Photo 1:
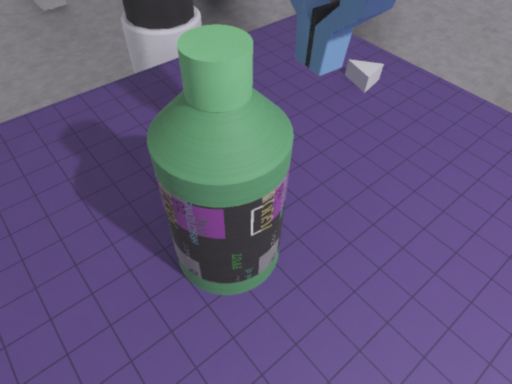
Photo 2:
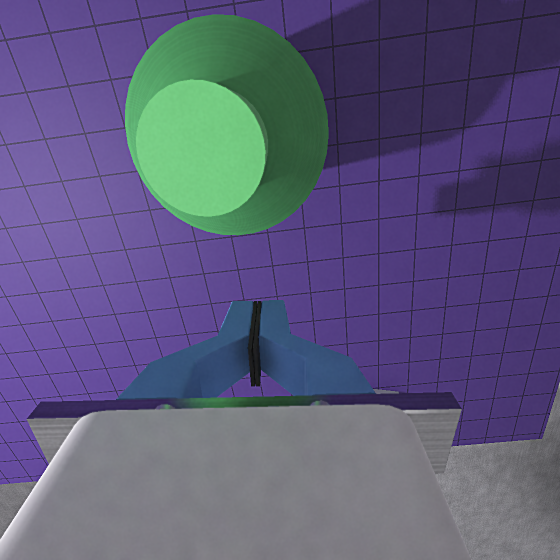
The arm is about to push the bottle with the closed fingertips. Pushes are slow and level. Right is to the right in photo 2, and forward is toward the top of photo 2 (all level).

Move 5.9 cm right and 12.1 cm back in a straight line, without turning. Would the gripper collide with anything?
No.
